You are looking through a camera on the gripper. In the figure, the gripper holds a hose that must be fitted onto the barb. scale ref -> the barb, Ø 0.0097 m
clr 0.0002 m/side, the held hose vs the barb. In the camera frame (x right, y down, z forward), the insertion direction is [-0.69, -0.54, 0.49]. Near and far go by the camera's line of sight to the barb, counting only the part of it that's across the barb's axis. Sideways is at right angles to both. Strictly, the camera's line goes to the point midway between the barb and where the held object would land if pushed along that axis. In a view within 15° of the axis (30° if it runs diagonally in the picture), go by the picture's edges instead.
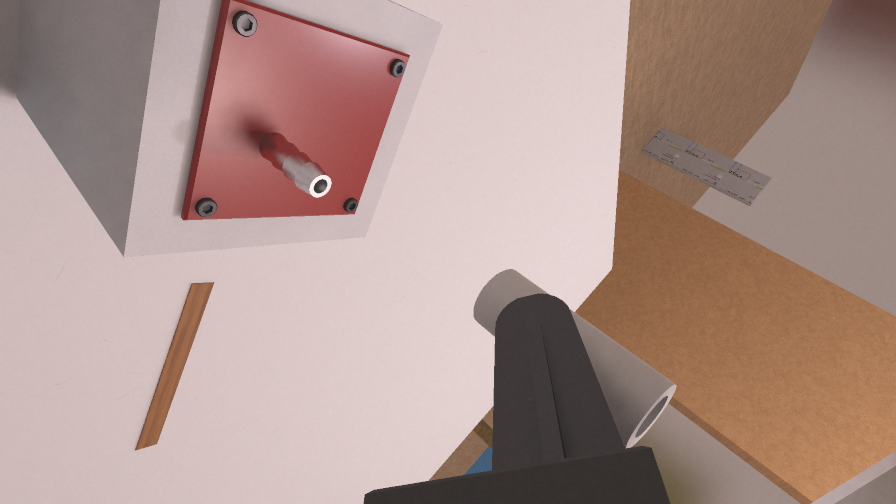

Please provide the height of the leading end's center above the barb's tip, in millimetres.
65.5 mm
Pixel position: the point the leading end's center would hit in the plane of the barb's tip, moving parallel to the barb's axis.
(338, 171)
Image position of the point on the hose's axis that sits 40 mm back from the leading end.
(641, 408)
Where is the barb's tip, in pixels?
(320, 186)
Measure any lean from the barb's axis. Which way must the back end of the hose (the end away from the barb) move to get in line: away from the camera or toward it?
Away from the camera
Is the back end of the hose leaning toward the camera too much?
Yes
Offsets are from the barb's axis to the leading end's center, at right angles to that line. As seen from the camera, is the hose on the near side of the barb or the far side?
far
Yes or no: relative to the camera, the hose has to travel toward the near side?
Yes
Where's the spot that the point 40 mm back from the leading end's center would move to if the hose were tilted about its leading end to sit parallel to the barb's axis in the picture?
(642, 411)
